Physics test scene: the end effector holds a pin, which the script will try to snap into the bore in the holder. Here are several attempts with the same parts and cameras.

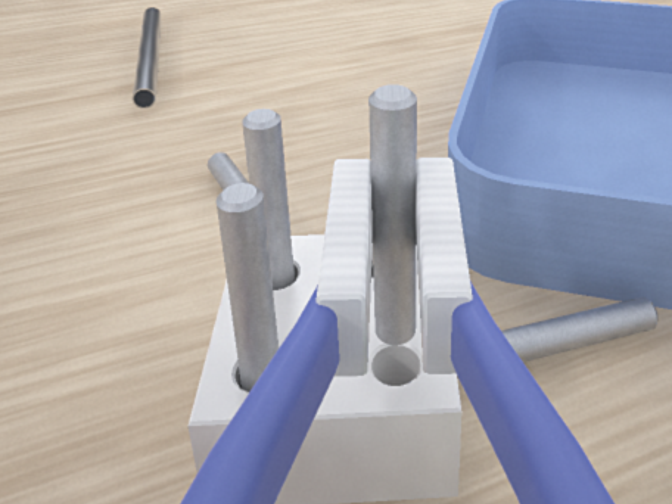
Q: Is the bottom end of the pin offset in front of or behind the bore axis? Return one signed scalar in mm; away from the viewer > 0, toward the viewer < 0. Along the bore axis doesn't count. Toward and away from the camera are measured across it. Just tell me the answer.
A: 0.0

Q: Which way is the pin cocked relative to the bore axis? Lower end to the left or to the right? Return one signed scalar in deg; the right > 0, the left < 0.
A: 0

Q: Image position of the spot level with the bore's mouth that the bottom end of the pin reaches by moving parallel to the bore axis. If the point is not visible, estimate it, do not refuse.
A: (395, 362)

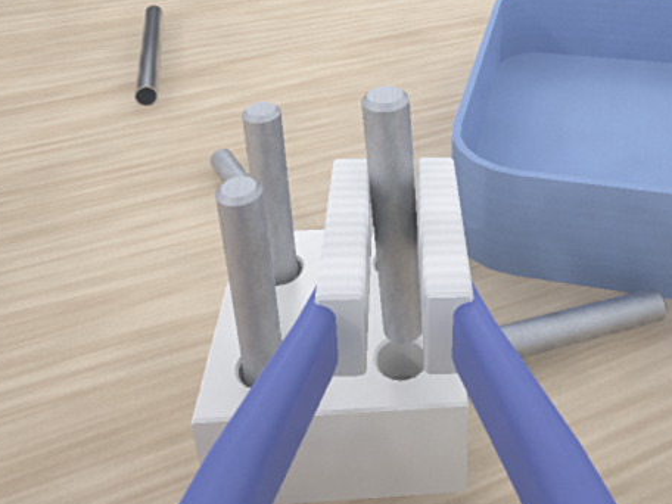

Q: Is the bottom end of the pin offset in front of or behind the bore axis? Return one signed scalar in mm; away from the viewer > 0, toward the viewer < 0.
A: 1.4

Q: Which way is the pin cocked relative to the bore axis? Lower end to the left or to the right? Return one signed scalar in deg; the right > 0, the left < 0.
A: 2

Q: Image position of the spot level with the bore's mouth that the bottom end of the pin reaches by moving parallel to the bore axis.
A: (404, 351)

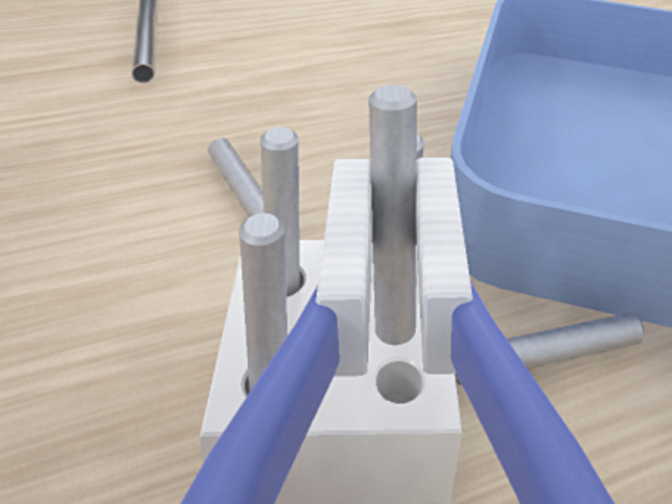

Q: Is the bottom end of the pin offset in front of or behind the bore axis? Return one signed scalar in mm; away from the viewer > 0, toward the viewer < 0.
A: -1.7

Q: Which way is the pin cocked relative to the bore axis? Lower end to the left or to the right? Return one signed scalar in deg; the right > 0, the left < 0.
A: 4

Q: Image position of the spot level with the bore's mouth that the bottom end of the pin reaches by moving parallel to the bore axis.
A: (391, 386)
